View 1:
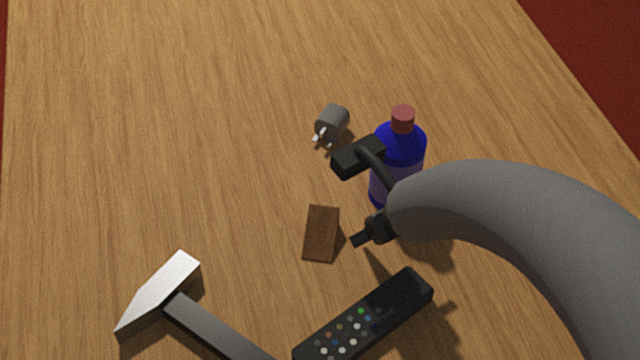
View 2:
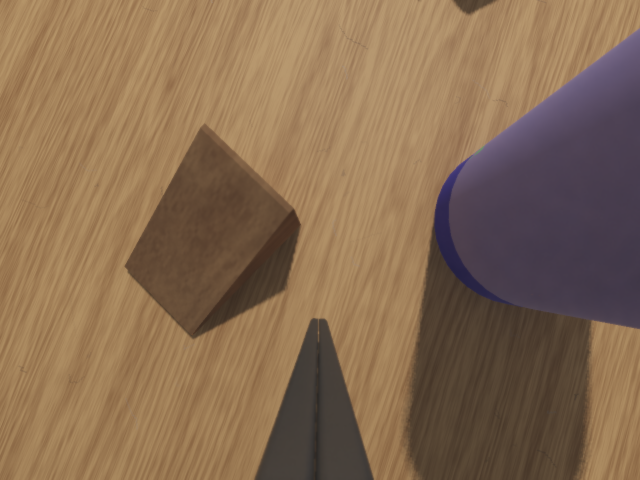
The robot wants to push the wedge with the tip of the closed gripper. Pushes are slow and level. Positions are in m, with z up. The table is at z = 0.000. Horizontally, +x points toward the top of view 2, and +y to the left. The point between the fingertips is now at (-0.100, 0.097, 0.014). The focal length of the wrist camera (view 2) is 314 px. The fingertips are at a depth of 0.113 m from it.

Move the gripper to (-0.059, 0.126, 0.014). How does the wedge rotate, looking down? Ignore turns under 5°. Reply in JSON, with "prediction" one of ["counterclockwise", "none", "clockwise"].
{"prediction": "counterclockwise"}
